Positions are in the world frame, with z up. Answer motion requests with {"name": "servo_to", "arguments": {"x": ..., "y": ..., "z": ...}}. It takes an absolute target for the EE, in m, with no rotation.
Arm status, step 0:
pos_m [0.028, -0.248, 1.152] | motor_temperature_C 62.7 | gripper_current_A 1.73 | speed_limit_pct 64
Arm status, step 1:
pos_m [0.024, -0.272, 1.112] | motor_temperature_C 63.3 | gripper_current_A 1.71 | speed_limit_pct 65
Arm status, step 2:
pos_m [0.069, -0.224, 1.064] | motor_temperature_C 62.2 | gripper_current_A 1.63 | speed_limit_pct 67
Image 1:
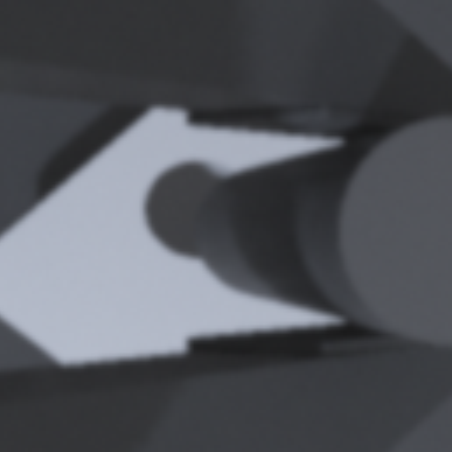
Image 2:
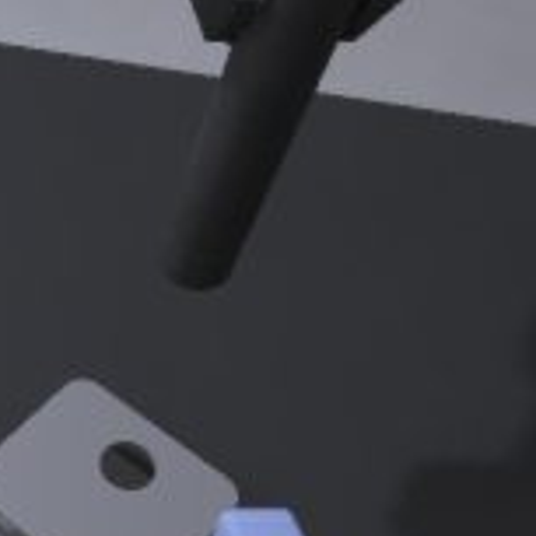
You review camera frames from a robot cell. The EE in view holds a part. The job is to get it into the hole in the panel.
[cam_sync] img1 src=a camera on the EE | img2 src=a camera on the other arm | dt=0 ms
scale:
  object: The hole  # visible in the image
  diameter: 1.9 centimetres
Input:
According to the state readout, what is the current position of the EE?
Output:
[0.069, -0.224, 1.064]
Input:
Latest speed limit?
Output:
67%
